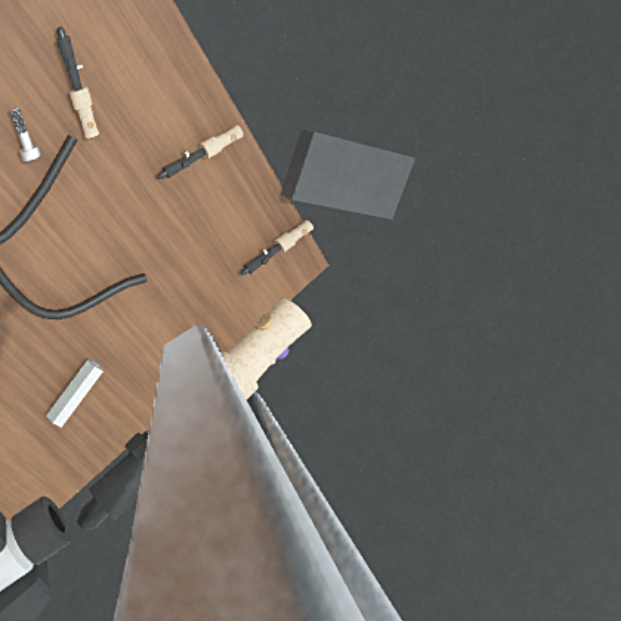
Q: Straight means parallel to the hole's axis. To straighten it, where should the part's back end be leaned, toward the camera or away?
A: It should be leaned toward the camera.
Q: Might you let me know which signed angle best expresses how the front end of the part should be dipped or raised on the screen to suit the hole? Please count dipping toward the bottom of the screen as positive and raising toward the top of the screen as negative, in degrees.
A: -10°
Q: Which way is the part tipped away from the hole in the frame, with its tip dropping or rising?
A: dropping
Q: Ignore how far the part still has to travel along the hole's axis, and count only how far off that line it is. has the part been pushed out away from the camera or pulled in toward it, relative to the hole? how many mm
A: pushed out away from the camera, 8.9 mm
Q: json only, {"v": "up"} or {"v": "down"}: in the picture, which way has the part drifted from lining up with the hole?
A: {"v": "down"}
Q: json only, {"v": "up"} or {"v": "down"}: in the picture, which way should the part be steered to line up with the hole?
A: {"v": "up"}
